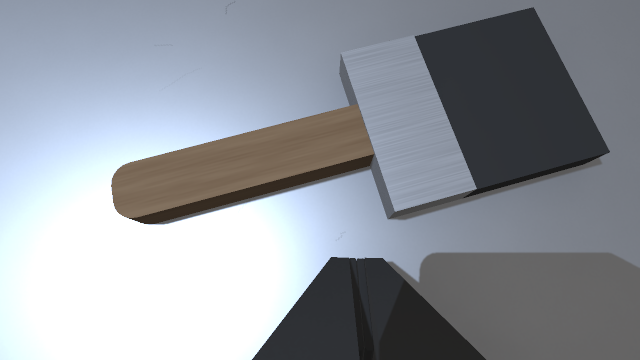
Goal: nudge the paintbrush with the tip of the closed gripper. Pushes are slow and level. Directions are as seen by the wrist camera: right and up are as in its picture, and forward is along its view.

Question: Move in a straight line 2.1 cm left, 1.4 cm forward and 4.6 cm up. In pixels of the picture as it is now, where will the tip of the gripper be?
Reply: (289, 125)

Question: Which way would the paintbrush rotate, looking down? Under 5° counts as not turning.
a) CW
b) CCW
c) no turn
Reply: a
